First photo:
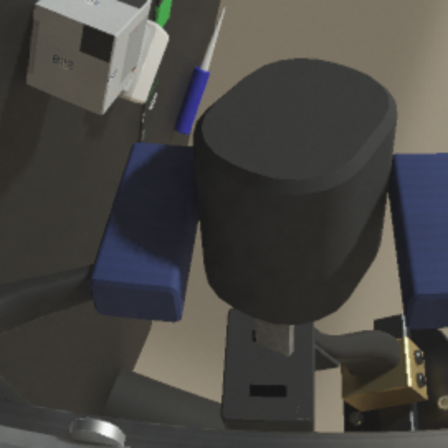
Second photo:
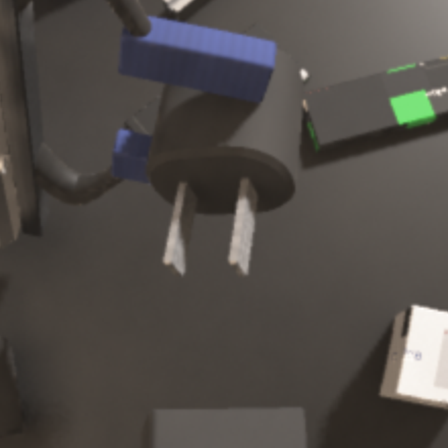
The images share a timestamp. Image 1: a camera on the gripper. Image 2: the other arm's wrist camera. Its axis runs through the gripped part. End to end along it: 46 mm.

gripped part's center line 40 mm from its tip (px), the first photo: (297, 147)
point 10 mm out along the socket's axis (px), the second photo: (217, 366)
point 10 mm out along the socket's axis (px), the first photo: (266, 345)
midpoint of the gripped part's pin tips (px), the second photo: (204, 270)
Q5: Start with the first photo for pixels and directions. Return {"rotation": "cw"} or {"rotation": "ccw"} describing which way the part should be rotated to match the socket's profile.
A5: {"rotation": "ccw"}
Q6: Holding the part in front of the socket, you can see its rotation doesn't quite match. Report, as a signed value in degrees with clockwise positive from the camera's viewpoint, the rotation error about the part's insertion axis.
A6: +28 degrees
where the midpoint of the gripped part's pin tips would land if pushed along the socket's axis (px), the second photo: (210, 413)
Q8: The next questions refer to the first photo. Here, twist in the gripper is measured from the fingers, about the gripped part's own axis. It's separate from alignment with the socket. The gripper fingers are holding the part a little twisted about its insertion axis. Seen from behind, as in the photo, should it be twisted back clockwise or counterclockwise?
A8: Counterclockwise
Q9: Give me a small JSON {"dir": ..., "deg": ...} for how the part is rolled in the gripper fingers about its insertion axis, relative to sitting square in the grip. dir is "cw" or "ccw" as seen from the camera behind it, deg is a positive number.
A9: {"dir": "cw", "deg": 28}
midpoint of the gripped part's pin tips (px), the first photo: (293, 322)
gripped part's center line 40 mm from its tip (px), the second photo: (232, 98)
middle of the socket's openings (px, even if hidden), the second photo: (219, 420)
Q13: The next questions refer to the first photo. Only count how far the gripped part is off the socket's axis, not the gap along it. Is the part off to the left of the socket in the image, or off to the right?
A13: It's off to the right.
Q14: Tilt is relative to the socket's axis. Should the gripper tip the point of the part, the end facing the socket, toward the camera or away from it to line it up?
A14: Away from it
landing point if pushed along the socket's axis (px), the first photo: (296, 374)
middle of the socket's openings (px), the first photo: (269, 363)
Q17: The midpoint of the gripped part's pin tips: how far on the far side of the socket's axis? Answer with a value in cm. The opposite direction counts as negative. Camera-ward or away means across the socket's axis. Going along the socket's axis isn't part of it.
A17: -0.3
